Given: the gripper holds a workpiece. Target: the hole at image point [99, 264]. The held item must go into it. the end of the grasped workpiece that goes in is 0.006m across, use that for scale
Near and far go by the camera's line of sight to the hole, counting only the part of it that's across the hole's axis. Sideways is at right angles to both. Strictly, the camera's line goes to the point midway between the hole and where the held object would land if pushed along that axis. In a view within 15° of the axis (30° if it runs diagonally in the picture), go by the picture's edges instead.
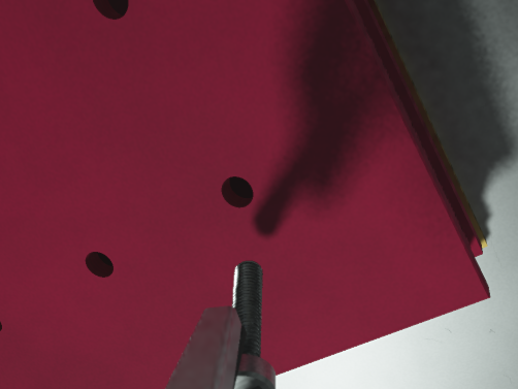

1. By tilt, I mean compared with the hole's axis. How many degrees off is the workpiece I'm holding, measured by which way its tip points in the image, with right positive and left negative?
-15°
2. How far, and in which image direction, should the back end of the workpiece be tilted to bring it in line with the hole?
15° to the left
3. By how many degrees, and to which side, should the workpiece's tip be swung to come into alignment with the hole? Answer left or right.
15 degrees, right
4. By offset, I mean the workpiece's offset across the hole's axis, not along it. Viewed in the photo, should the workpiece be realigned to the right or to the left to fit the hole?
Left
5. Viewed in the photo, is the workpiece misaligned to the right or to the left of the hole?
Right
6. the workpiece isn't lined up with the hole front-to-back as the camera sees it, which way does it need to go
back, away from the camera
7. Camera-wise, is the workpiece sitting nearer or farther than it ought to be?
nearer
